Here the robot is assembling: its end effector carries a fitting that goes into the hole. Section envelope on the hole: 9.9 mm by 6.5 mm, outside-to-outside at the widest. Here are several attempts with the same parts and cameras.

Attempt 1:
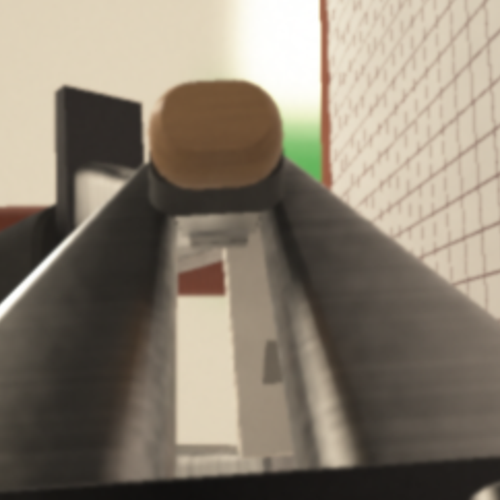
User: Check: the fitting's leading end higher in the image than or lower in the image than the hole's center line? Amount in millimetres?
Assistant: higher, 19.6 mm
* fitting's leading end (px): (218, 231)
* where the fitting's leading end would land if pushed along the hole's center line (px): (218, 233)
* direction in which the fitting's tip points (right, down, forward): [-0.01, 0.26, 0.97]
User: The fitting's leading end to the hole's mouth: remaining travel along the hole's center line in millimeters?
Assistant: Unclear from nearly end-on: roughly 0 to 7 mm. A look from the side would help.

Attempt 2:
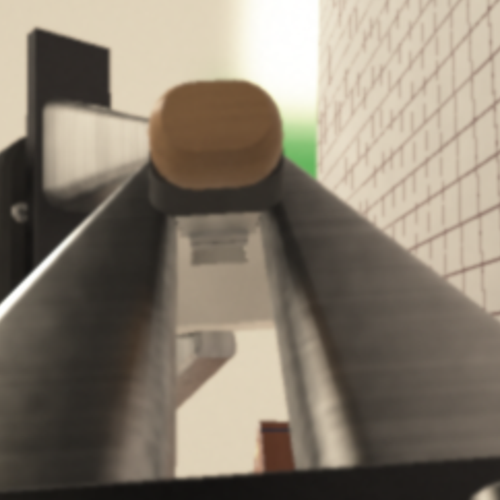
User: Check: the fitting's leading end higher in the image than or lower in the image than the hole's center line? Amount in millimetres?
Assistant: 0.0 mm
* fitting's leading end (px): (218, 231)
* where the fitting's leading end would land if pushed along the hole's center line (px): (218, 244)
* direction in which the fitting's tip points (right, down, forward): [-0.01, 0.26, 0.97]
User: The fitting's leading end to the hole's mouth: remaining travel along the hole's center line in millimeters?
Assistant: Unclear from nearly end-on: roughly 4 to 17 mm. A look from the side would help.
